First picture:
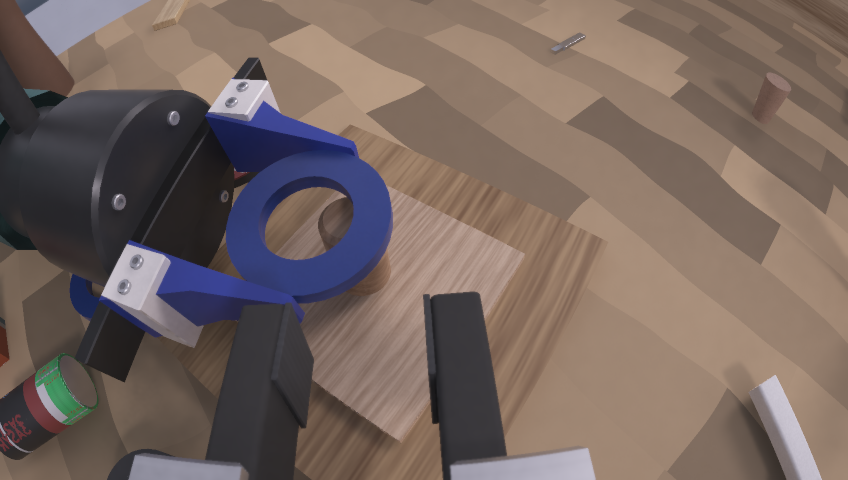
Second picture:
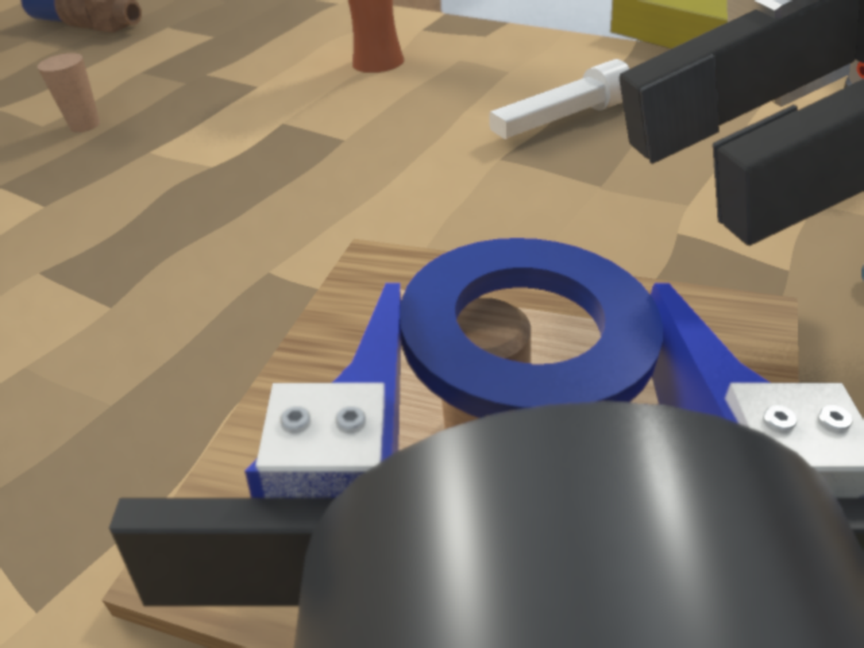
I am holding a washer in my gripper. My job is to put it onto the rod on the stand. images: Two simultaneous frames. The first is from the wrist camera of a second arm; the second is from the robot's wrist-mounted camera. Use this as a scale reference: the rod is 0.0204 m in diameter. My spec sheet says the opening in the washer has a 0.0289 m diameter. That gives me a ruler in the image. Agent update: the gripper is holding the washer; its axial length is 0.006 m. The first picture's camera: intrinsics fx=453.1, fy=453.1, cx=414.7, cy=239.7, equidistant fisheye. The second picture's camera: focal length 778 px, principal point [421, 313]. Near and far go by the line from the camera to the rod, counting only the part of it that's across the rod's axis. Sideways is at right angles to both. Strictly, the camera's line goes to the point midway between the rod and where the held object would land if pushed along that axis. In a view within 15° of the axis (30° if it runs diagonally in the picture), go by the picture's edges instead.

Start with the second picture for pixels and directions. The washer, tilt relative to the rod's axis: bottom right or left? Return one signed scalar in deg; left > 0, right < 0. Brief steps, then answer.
Bottom at [527, 333]
10 mm back along its center line: [531, 293]
If it were straight, that would be at [527, 294]
The difference has a component of 4.6 px right
At about 5.33 px/mm, that's 4.6 / 5.33 = 0.9 mm
Its upper end leans asin(0.9 / 10) = 5° that way, so its bottom points left
=> 5
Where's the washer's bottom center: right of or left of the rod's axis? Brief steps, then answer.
Bottom at [527, 333], rod at [482, 321]
Gap along the axis ≈ 3.8 mm
Pushed straight on, it lands at [527, 347]
Its miss has a component of 44.2 px right
Scale that way ≈ 4.89 px/mm
Offset = 44.2 / 4.89 = 9.0 mm
=> right
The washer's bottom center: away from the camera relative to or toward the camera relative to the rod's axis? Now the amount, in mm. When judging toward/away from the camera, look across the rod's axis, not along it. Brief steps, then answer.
The second picture: bottom at [527, 333], rod at [482, 321]
The first picture: bottom at [309, 225], rod at [348, 216]
Let g be the gap along the axis, d the offset away from the second picture's camera, and s the offset to the right in the second picture
s ≈ 9.0 mm
In the second picture it looks -2.7 mm out along the axis: 0.76 g + 0.65 d - 0.02 s = -2.7
In the first picture it looks 0.4 mm out along the axis: 0.64 g - 0.44 d - 0.63 s = 0.4
Solving: g = 3.8 mm, d = -8.3 mm
=> 8.3 mm toward
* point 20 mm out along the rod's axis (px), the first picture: [336, 172]
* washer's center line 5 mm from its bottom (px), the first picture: [305, 216]
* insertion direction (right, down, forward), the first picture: [0.05, 0.58, 0.82]
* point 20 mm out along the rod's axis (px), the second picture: [478, 243]
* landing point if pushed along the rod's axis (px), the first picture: [312, 233]
